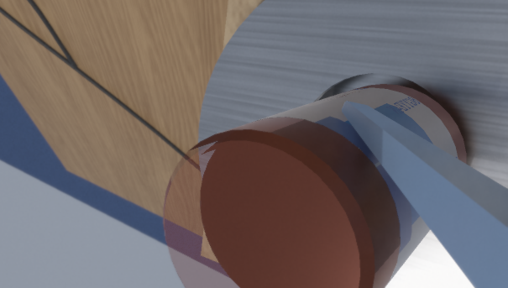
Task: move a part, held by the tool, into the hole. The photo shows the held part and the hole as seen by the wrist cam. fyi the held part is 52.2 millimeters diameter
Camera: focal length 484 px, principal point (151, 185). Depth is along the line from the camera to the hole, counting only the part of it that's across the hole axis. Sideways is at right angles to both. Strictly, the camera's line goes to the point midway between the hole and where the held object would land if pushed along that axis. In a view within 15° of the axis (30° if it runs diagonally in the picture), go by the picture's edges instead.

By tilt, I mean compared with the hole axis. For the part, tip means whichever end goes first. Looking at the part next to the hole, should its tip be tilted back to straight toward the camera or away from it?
Its tip should be tilted back away from the camera.

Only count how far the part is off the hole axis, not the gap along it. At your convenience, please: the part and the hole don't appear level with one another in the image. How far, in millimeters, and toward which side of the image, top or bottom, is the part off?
Toward the bottom, 4.8 mm

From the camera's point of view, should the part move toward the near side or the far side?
Toward the far side.
